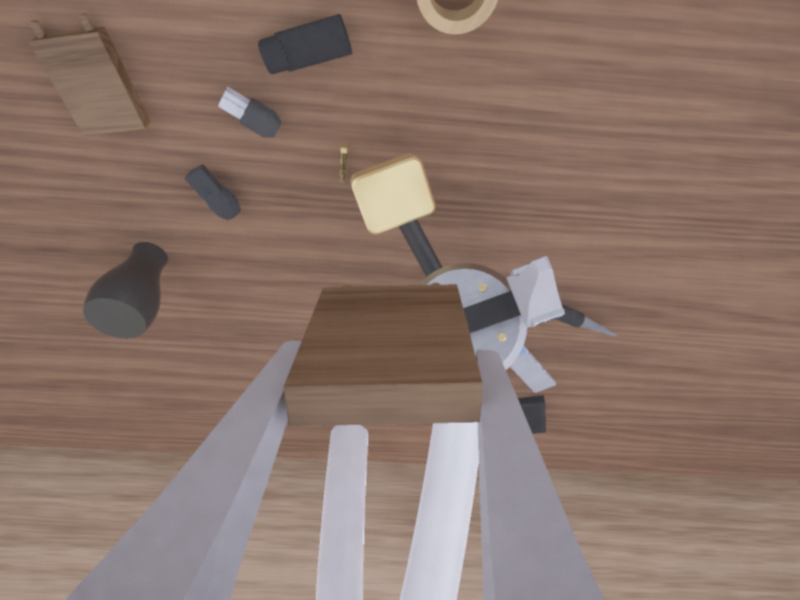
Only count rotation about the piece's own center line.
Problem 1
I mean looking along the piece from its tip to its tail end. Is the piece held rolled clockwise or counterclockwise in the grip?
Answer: clockwise
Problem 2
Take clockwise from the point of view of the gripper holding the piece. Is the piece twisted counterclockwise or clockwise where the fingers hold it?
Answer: counterclockwise
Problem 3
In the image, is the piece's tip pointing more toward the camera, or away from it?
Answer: away
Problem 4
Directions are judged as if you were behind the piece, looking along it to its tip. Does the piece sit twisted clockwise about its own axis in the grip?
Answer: no
